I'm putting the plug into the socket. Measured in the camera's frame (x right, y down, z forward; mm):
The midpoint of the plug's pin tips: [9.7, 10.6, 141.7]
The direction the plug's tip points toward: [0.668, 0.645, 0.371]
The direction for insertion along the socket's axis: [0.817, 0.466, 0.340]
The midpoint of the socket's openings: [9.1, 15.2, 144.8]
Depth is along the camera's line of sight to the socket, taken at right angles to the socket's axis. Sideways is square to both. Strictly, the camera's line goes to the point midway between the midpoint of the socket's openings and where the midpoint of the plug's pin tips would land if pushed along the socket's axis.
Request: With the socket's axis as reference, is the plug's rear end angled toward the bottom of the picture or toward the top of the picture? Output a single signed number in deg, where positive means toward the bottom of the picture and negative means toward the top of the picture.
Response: -13
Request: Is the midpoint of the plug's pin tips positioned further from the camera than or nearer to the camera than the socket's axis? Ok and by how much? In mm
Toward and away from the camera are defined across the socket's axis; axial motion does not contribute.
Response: 2.5 mm nearer
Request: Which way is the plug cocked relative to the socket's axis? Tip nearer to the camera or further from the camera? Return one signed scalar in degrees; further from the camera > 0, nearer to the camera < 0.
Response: 3
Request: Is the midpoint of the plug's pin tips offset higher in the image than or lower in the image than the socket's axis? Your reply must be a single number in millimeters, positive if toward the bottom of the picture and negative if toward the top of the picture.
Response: -4.1
